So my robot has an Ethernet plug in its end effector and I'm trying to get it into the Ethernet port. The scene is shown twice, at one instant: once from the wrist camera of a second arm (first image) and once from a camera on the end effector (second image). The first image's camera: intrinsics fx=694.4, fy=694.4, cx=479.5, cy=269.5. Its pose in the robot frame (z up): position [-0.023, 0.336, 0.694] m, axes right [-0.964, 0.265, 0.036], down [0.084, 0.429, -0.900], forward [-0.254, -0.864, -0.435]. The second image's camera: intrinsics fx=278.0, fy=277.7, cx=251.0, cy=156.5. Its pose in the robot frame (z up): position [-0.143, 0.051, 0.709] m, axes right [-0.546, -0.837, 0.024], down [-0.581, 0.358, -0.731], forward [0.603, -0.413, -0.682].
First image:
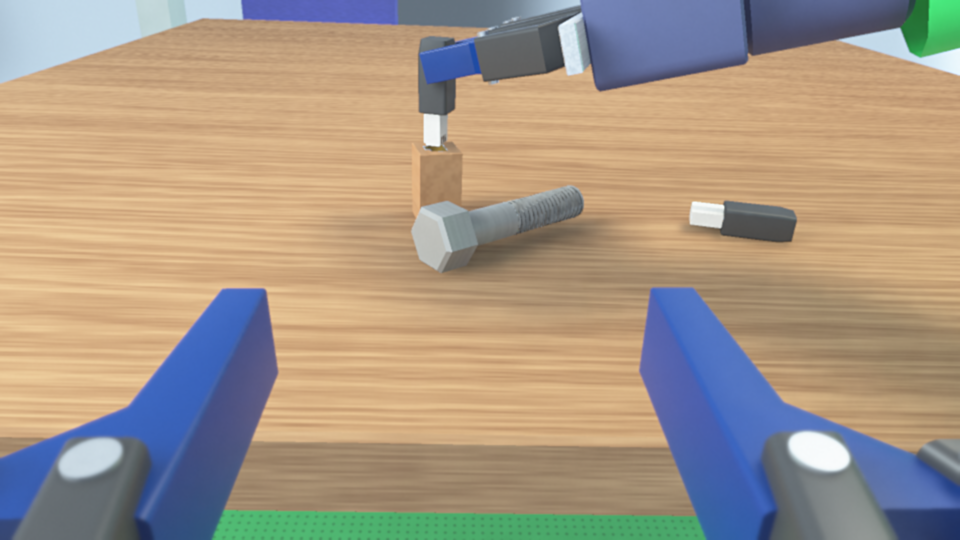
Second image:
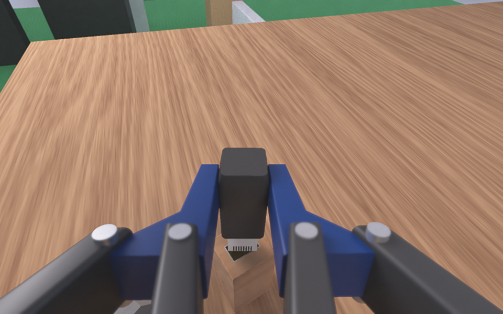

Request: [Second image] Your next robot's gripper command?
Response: Twist the Ethernet plug 32° anticlockwise, as seen from its rear end. Then guide it straight in.
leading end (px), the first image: [436, 142]
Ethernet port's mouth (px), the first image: [436, 147]
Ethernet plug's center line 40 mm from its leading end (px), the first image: [437, 55]
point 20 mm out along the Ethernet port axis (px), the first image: [437, 105]
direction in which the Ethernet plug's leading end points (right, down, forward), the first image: [-0.03, 0.90, 0.43]
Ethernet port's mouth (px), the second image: [242, 246]
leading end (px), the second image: [242, 243]
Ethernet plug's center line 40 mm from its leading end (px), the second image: [243, 178]
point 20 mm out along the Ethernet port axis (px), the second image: [242, 219]
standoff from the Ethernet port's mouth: 2.3 mm
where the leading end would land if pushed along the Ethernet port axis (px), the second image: [242, 246]
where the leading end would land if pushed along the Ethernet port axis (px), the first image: [436, 147]
